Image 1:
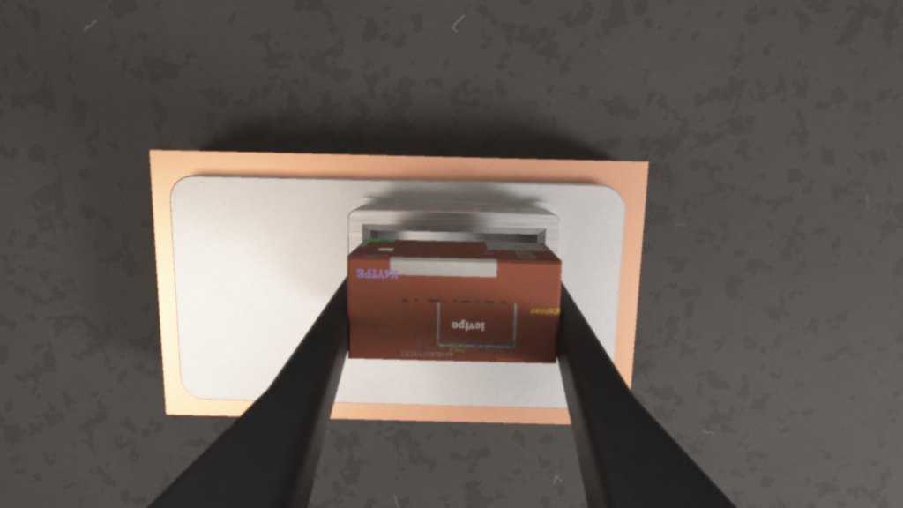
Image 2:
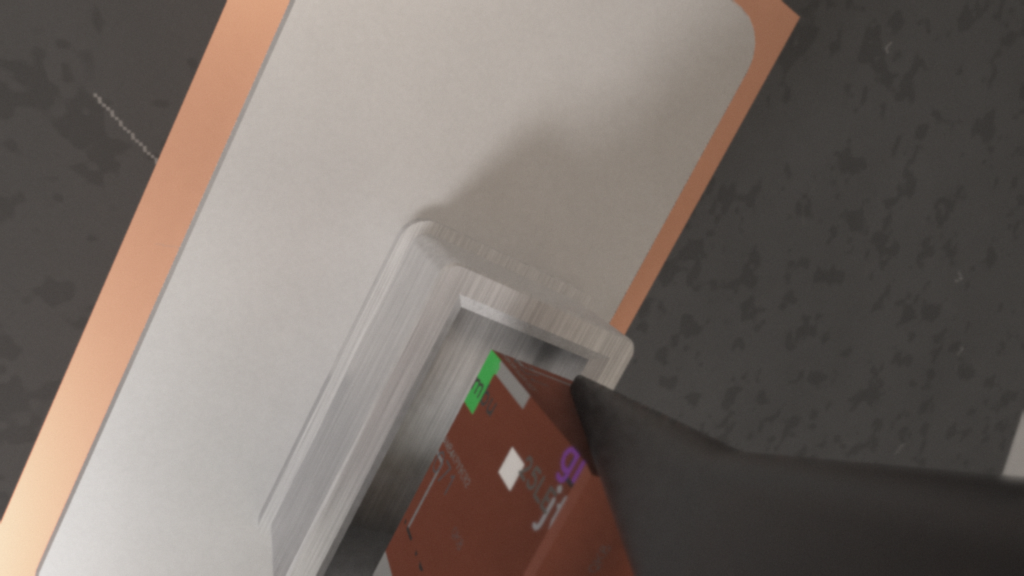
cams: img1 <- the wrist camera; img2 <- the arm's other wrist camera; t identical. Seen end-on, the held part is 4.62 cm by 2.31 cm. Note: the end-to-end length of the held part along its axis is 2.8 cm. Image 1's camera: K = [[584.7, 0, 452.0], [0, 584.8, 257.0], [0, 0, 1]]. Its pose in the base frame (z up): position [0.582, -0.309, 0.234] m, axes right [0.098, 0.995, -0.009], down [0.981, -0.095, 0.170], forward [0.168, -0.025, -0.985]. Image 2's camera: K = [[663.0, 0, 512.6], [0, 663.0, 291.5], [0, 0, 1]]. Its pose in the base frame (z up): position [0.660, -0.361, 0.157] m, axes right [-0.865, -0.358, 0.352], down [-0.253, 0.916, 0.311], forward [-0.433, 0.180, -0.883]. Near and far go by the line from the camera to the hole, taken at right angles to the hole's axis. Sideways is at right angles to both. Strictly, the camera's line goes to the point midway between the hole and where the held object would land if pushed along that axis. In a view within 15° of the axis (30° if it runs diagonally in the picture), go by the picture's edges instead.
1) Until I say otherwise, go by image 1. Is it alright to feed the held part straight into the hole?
Yes. It's lined up and straight, so push it straight in.
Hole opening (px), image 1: (452, 275)
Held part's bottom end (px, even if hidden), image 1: (453, 283)
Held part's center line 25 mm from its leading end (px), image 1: (453, 307)
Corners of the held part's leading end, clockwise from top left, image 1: (368, 241), (540, 245), (536, 325), (369, 321)
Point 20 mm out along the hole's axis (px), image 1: (452, 291)
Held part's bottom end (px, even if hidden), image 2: (483, 516)
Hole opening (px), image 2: (462, 472)
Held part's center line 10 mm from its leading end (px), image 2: (507, 565)
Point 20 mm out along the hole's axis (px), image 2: (507, 558)
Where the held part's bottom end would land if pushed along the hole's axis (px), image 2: (461, 474)
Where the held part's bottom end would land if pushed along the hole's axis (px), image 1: (454, 275)
